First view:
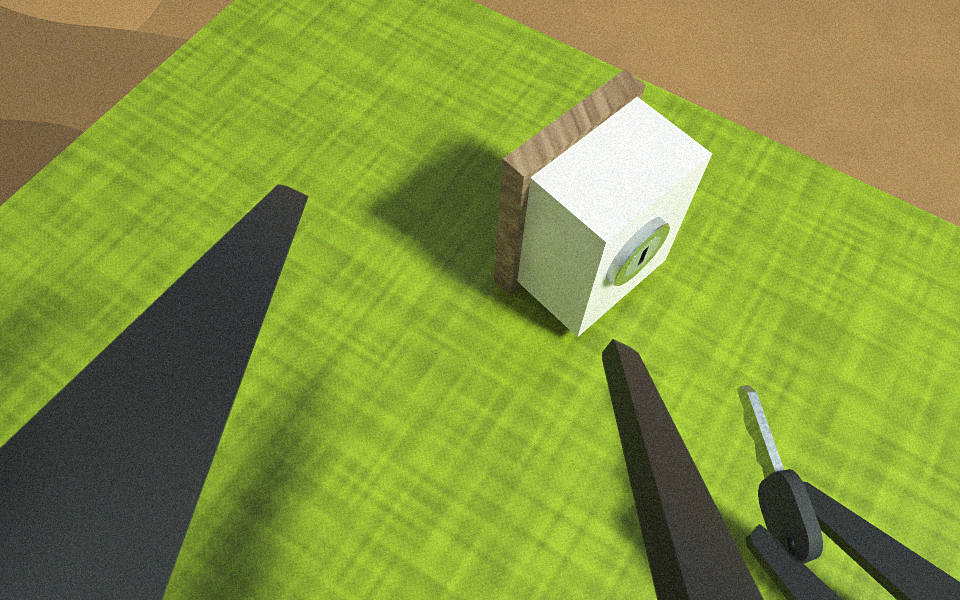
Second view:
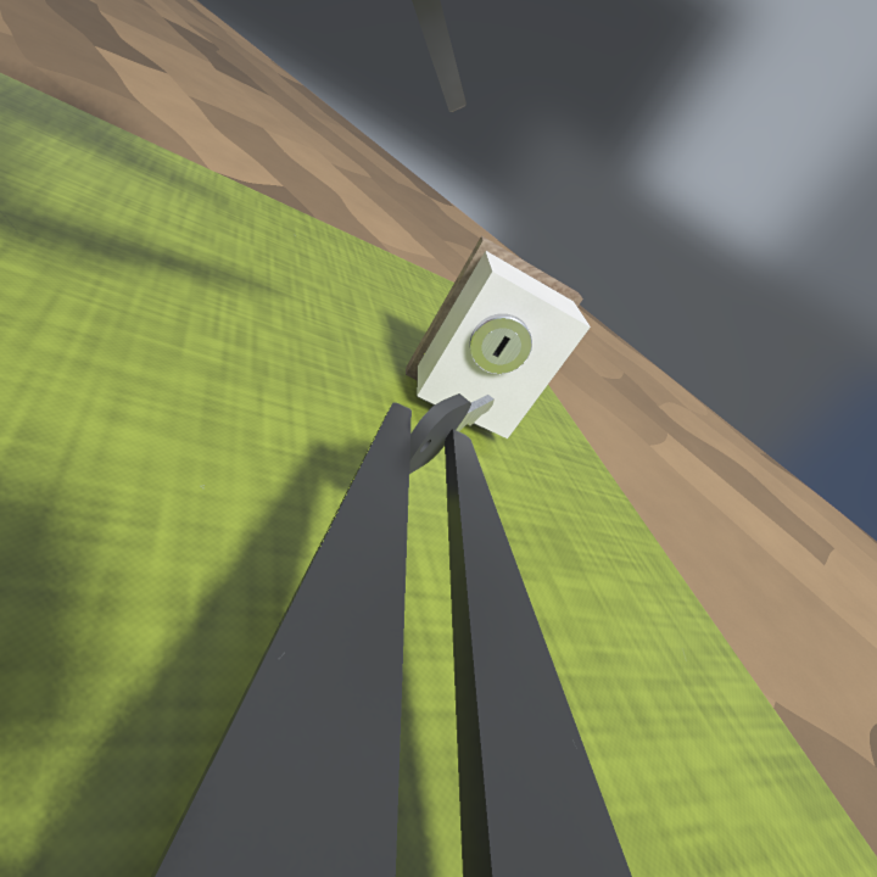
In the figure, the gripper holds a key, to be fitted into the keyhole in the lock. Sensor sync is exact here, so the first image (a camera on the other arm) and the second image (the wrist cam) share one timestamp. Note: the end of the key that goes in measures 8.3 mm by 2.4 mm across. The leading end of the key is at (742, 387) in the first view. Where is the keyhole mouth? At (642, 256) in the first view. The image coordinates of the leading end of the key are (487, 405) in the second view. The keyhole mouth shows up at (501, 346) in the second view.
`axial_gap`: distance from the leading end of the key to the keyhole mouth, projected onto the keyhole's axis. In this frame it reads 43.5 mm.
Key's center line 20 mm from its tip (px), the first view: (768, 460)
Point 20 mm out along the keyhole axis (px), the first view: (697, 302)
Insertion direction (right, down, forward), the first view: [-0.68, -0.65, 0.33]
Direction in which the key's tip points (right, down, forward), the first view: [-0.18, -0.88, 0.45]
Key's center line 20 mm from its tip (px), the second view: (458, 420)
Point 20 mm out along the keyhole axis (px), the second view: (508, 371)
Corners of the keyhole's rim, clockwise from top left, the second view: (504, 335), (510, 338), (498, 357), (492, 354)
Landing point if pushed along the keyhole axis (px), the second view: (476, 345)
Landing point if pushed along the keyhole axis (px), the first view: (620, 280)
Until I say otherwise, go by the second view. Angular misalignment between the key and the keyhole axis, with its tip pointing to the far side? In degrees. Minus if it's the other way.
24
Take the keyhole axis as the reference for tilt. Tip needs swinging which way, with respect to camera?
Toward the camera.
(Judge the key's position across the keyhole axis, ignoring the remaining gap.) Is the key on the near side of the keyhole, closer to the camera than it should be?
Yes
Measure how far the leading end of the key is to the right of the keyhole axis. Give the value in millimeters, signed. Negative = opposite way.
-8.7
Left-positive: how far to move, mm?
-8.7 mm
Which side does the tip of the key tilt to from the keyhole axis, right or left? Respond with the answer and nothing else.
Right
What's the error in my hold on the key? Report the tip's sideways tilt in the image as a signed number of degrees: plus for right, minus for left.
23°
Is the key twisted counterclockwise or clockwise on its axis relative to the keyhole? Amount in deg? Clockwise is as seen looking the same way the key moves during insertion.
0°
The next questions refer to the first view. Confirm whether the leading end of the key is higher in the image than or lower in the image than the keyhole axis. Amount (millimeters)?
9.1 mm lower
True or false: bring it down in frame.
False
